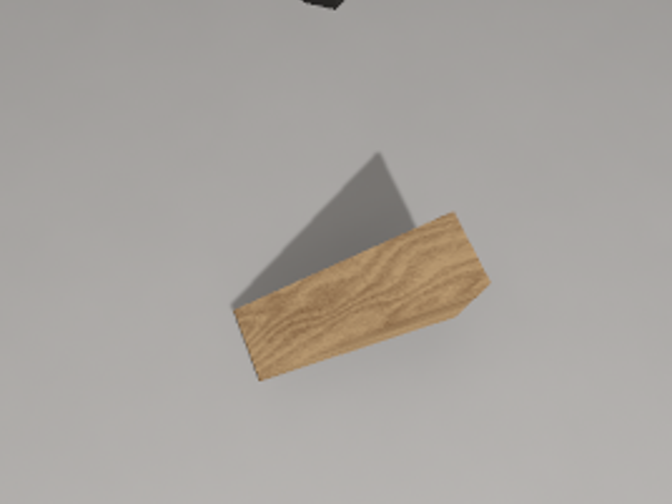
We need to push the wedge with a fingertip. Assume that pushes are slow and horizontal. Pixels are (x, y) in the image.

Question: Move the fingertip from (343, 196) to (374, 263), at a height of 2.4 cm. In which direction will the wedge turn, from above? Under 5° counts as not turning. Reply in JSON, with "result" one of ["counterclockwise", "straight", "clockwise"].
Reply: {"result": "straight"}

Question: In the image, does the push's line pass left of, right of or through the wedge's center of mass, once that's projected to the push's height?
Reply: Through it

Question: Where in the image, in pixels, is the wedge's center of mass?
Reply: (379, 294)

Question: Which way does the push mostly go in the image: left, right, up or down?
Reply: down
